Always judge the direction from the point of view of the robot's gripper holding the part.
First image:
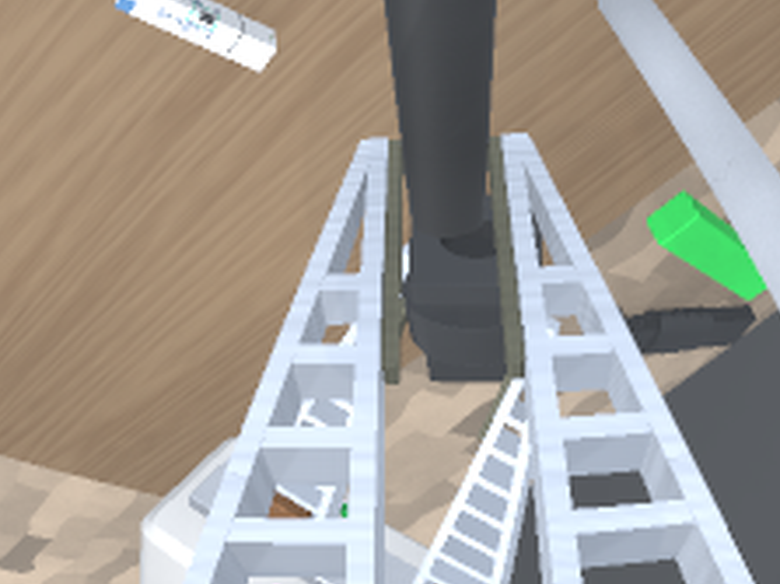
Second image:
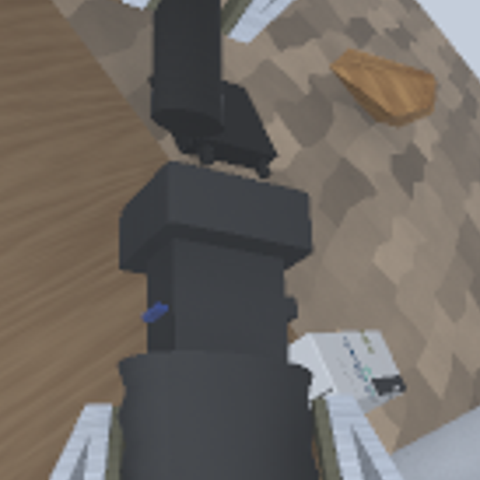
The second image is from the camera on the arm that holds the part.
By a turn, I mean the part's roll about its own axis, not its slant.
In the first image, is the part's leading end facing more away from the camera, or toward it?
toward
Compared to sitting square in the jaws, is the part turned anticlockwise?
no
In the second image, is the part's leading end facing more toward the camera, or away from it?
away
